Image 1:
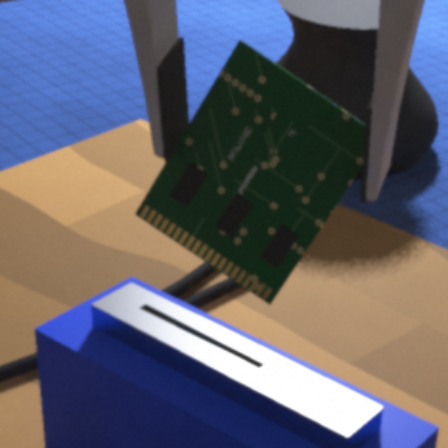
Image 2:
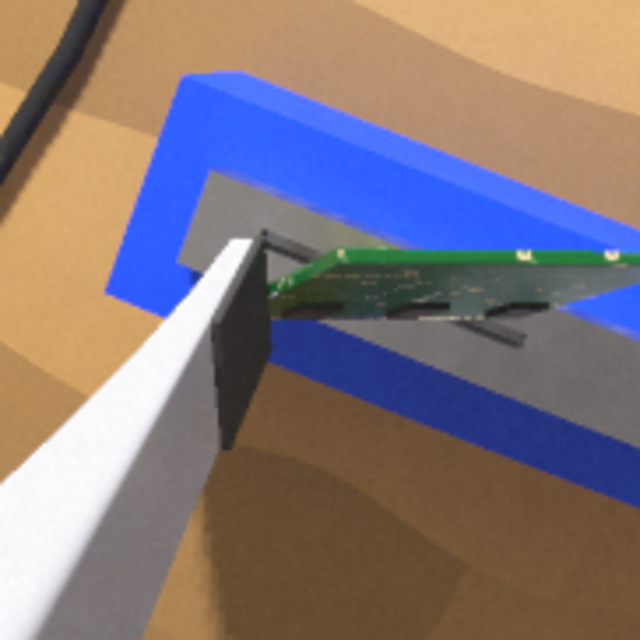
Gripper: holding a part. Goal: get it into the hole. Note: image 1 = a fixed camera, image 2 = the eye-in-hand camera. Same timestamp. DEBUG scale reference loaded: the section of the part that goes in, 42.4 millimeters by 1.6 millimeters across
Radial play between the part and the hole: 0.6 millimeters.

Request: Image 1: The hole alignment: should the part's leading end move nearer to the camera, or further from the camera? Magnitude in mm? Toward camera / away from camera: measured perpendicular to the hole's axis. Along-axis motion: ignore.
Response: nearer, 0.2 mm
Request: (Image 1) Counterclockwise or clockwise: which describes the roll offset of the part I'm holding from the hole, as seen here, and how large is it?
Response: Counterclockwise, 22°.
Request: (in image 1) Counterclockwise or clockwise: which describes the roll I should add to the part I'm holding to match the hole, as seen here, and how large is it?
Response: Clockwise, 22°.
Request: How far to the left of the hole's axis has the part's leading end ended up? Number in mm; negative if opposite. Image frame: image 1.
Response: -0.5
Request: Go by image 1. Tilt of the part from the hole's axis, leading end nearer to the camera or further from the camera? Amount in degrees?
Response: nearer, 7 degrees
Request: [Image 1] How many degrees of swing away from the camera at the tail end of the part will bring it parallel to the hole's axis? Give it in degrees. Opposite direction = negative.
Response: -7
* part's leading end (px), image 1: (203, 259)
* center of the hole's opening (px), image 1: (200, 335)
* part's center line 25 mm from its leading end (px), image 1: (252, 181)
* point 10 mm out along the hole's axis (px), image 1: (200, 304)
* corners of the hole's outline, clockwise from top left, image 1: (138, 308), (145, 303), (266, 364), (259, 369)
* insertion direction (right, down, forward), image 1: [-0.10, 0.84, 0.53]
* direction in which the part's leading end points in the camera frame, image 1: [-0.55, 0.78, 0.29]
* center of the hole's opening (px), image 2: (391, 290)
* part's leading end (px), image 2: (374, 314)
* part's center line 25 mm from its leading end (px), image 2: (436, 291)
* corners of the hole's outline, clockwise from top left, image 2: (263, 228), (527, 334), (520, 351), (256, 245)
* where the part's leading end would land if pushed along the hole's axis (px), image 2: (393, 287)
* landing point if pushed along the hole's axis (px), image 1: (202, 334)
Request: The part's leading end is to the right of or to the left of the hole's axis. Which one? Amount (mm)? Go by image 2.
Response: right, 0.4 mm
